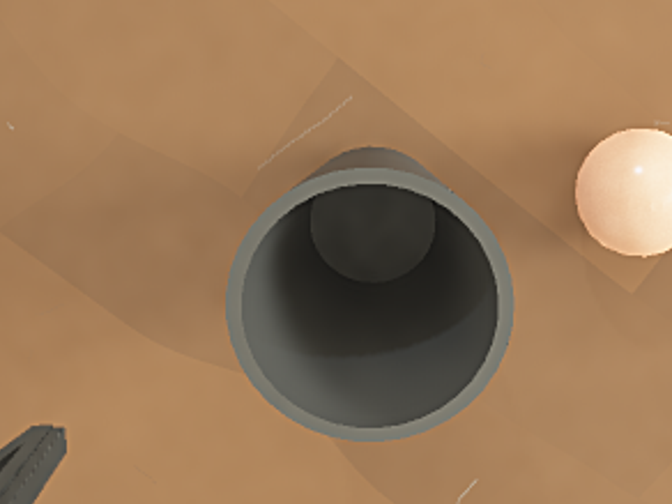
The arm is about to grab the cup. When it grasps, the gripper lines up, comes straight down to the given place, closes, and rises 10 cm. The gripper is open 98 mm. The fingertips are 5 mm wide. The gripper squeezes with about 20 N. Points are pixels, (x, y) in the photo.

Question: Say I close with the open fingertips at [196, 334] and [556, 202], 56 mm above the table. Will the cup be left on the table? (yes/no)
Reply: no
